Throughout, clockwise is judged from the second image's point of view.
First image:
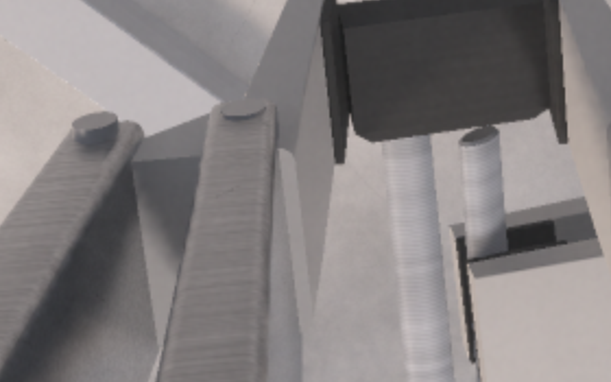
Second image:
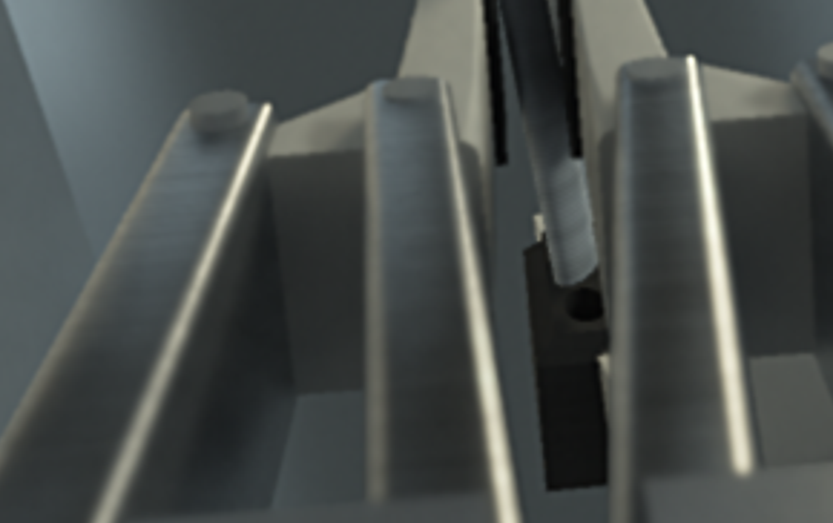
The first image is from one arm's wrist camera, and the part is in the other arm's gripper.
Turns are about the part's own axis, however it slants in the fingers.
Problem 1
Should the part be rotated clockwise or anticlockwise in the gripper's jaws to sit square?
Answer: anticlockwise
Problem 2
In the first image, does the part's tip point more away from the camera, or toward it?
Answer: toward
